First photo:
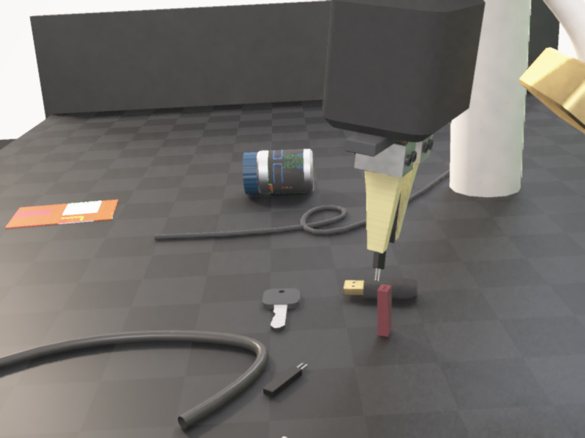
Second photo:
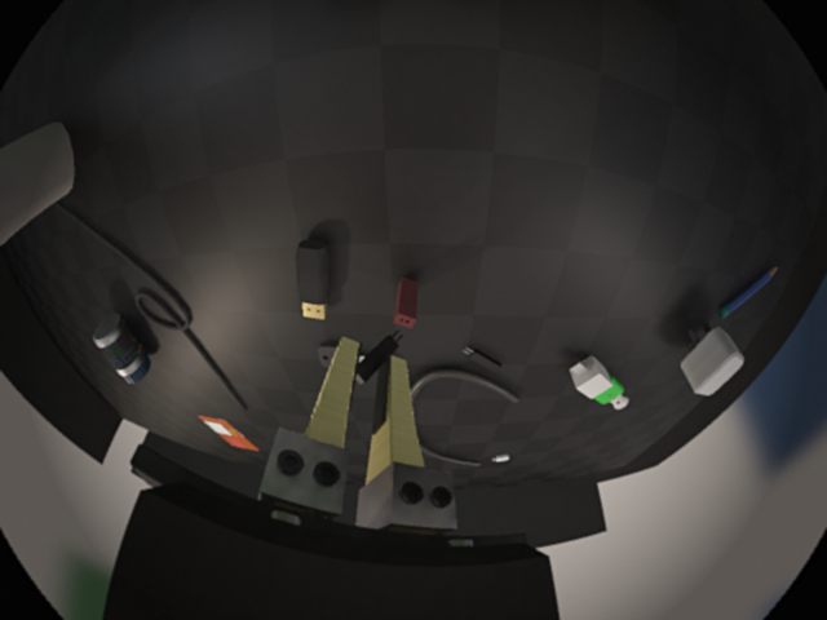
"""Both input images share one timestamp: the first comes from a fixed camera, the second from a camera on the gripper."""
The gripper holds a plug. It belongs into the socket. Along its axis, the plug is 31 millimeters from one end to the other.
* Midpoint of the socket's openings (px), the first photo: (384, 287)
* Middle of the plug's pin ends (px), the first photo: (377, 280)
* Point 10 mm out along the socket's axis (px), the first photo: (384, 270)
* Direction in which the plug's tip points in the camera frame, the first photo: [-0.11, 0.99, -0.11]
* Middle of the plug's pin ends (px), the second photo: (400, 333)
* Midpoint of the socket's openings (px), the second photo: (404, 321)
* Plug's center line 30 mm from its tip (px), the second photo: (359, 375)
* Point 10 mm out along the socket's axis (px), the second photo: (403, 338)
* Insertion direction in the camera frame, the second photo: [0.04, -0.65, 0.76]
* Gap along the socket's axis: 0.37 cm
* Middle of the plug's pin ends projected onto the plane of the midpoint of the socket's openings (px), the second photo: (401, 327)
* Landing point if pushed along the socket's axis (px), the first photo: (377, 287)
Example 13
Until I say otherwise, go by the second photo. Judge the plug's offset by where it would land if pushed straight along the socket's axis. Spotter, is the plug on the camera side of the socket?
No
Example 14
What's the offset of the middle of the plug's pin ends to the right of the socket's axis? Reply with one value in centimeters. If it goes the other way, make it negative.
-0.13
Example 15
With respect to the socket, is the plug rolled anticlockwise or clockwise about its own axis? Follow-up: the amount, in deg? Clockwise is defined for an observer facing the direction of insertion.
Hard to tell from this view: probably between 55 degrees clockwise and 16 degrees clockwise. I'd look again from closer, or from another side.
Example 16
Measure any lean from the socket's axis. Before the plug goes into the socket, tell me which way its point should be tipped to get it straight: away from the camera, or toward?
Toward
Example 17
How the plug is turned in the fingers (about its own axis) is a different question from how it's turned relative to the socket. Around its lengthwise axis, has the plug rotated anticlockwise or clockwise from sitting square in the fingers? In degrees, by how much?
Can't tell exactly from this view: somewhere between 43 degrees clockwise and 4 degrees clockwise. A closer look or another angle would help.
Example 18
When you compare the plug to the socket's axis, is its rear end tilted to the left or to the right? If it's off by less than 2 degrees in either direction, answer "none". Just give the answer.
Left
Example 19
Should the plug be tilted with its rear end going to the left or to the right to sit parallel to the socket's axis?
Right
